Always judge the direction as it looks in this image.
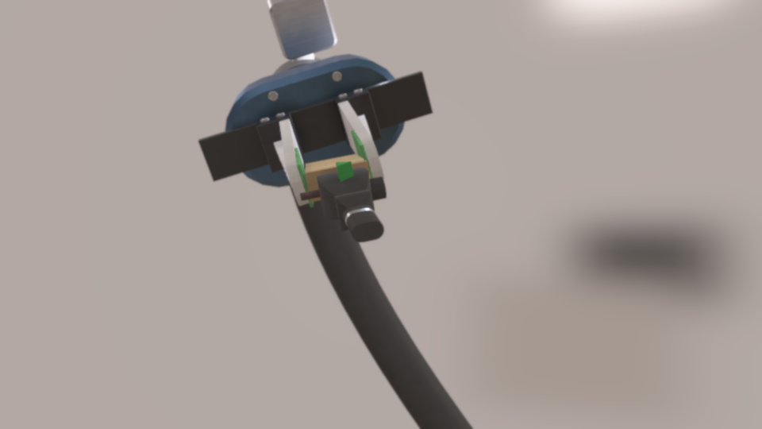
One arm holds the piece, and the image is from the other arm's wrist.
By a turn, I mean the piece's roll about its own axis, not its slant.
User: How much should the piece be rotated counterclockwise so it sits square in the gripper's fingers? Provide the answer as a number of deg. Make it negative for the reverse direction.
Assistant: 7

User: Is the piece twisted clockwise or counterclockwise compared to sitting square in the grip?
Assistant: Clockwise
